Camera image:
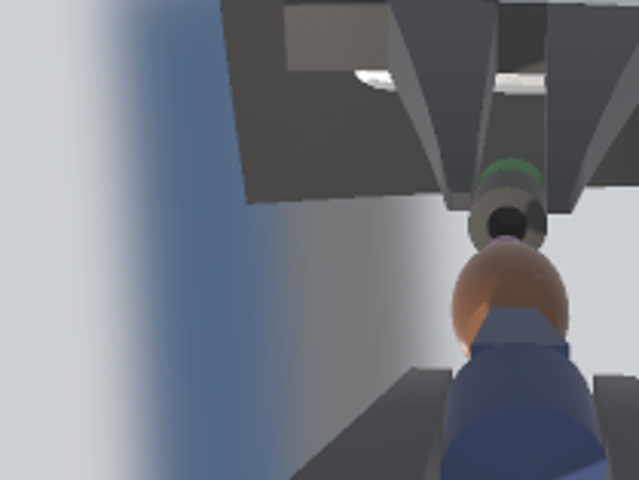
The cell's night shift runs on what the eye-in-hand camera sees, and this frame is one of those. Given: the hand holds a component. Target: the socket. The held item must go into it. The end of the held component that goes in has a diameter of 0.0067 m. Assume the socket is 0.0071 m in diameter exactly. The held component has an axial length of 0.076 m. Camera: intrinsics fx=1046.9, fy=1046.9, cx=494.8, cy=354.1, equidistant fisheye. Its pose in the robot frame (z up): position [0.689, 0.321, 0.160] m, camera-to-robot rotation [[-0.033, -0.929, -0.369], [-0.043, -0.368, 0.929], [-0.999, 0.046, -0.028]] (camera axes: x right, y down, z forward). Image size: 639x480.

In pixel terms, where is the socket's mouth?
(507, 226)
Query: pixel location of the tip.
(505, 255)
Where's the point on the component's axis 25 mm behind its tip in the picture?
(509, 305)
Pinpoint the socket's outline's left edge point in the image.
(487, 223)
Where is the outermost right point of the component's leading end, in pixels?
(526, 256)
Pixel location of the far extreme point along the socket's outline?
(505, 245)
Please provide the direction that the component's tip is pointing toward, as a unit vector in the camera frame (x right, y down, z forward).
[-0.01, -0.37, 0.93]
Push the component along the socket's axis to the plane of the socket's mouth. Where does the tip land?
(507, 235)
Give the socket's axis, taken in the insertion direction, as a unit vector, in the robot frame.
[0.00, 1.00, -0.08]
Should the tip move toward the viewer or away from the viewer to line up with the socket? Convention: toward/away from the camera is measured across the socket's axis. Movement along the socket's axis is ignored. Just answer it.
toward
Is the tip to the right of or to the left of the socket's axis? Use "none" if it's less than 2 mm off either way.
none
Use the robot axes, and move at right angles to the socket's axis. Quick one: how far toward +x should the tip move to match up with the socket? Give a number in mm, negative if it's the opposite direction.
+1.7
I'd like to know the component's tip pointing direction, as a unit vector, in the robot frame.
[0.00, 1.00, -0.03]
